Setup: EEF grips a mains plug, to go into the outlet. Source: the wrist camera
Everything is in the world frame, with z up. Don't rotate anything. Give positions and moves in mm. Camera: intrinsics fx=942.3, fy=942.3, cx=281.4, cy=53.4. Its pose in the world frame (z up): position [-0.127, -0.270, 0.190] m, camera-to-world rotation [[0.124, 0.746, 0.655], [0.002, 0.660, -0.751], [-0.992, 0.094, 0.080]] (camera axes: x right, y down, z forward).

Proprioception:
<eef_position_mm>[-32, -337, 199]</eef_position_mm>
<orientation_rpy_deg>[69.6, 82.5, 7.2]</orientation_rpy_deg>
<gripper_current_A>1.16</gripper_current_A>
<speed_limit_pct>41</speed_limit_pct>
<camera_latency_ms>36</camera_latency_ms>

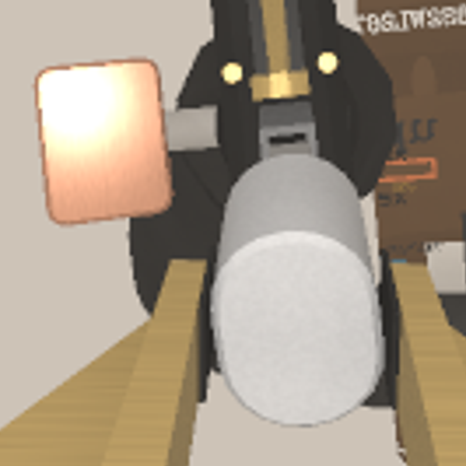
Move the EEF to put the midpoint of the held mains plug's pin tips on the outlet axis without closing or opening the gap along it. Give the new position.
[-29, -335, 200]
